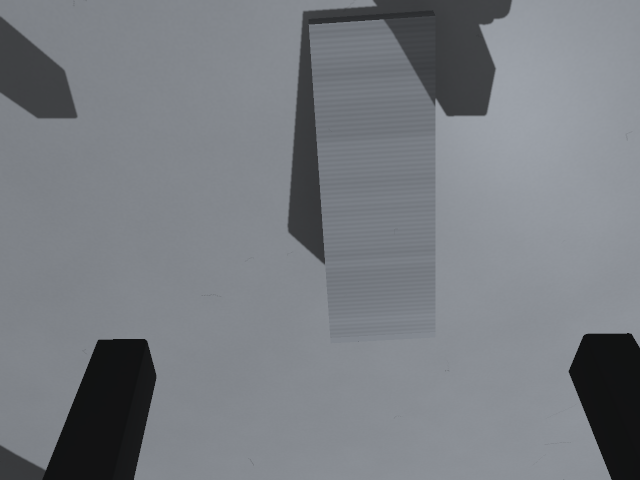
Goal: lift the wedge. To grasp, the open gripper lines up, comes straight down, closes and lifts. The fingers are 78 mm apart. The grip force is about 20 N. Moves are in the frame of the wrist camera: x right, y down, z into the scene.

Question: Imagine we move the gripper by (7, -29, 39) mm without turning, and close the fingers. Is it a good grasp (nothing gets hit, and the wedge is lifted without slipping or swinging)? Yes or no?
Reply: Yes

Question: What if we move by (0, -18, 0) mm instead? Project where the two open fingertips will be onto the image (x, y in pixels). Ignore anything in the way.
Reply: (152, 263) and (575, 259)

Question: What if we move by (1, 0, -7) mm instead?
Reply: (147, 366) and (596, 360)

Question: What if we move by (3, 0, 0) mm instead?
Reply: (170, 359) and (593, 354)

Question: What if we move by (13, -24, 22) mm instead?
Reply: (240, 230) and (595, 227)
